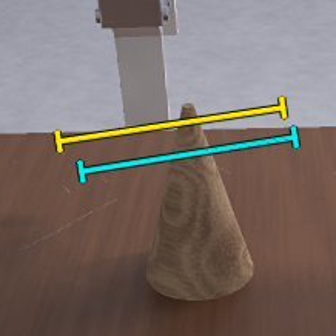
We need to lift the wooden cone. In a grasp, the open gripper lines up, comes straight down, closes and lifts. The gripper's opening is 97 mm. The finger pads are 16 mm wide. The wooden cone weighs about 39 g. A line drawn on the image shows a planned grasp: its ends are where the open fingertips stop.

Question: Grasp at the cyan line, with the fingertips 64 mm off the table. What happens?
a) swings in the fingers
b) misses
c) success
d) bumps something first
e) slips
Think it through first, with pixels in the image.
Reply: Open fingertips: (81, 171) and (294, 137)
Way in: clear.
The fingers overlap it by 21 mm from their tips.
Width at the pads: 15 mm
Once gripped, the pads press on it about 15° from head-on.
Weight: about 39 g
Center of mass: (197, 228), 2 mm horizontally from the middle of where it's gripped
The pads can hold that.
Answer: c
